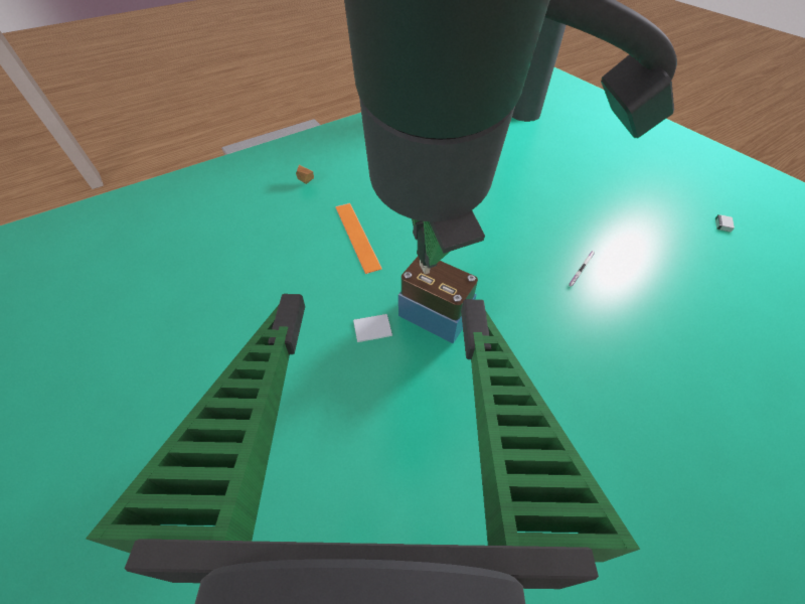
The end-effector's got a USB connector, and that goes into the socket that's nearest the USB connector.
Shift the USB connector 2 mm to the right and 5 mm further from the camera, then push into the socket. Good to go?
Not yet. That move goes the wrong way. Twist the USB connector 38° anticlockwise, as seen from its tail end. Shift the USB connector 2 mm to the right and 5 mm nearer to the camera. Then push it straight in.

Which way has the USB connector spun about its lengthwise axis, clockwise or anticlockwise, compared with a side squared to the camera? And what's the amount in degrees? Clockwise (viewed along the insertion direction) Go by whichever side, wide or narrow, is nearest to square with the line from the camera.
anticlockwise, 24°

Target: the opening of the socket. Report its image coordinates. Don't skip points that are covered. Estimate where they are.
(425, 279)

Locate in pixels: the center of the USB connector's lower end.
(424, 268)

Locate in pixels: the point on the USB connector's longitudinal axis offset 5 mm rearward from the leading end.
(424, 264)

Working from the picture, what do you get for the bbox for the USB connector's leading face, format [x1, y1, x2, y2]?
[419, 263, 429, 274]

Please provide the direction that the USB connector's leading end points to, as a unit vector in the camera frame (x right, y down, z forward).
[-0.01, 0.61, 0.79]

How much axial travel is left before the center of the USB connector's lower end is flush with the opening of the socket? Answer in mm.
7 mm

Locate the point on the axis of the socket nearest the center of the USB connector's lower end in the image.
(426, 273)

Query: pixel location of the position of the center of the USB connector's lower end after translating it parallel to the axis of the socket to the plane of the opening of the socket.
(424, 274)
